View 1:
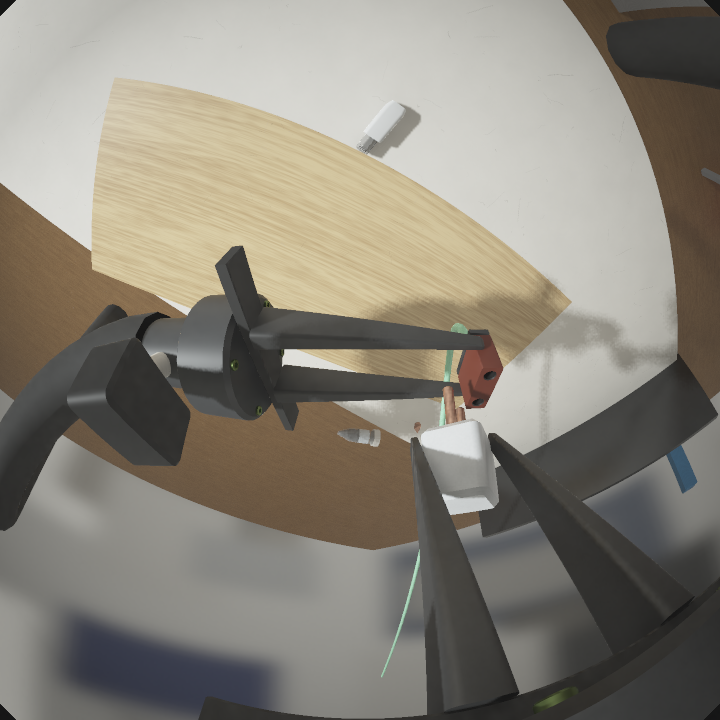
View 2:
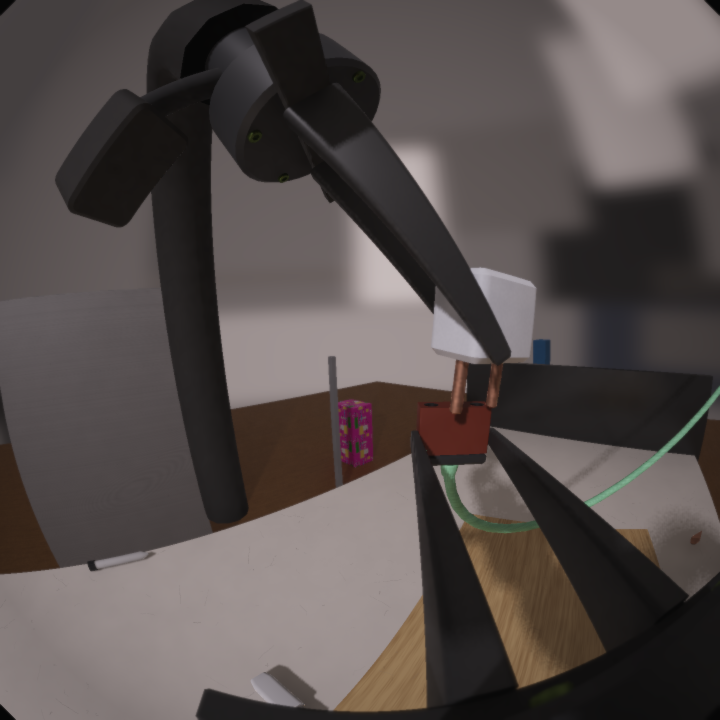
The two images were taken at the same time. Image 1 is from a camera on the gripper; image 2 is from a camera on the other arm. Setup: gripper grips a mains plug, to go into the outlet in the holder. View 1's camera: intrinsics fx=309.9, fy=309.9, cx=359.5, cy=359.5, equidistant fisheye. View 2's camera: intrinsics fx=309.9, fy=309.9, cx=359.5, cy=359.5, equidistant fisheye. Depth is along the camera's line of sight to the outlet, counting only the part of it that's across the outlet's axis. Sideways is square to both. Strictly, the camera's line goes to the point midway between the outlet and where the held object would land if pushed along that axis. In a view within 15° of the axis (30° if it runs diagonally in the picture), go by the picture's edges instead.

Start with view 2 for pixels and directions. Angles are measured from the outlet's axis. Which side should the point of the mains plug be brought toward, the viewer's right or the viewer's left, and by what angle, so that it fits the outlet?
The viewer's right, 4°
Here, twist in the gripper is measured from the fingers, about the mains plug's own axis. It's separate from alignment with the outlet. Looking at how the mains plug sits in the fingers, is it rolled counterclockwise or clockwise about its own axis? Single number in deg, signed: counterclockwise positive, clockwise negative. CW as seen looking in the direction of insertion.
30
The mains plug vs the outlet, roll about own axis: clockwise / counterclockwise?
counterclockwise
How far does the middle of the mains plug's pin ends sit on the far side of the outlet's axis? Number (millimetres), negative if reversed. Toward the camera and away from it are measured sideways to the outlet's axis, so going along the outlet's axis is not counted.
-11.6
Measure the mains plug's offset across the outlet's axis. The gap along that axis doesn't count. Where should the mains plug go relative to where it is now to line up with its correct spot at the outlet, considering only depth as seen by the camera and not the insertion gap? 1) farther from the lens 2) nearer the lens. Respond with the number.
1
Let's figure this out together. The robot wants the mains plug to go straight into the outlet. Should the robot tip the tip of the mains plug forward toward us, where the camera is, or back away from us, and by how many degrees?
Forward toward us, 2 degrees.
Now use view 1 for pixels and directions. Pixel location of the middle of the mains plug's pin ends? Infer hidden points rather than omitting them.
(454, 399)
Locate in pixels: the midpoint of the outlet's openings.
(483, 389)
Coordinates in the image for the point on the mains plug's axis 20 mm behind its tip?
(458, 440)
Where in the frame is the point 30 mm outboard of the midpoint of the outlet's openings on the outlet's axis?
(500, 450)
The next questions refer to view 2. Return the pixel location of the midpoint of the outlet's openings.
(454, 404)
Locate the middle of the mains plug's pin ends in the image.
(474, 409)
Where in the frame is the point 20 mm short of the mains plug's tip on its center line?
(482, 354)
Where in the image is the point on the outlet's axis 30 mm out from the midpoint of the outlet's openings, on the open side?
(457, 328)
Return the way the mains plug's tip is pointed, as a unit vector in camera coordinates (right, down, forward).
[-0.07, 0.98, 0.17]
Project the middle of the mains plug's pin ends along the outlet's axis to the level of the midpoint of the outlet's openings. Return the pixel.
(473, 413)
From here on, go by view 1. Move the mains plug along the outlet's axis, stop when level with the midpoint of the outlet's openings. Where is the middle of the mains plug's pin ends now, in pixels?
(453, 396)
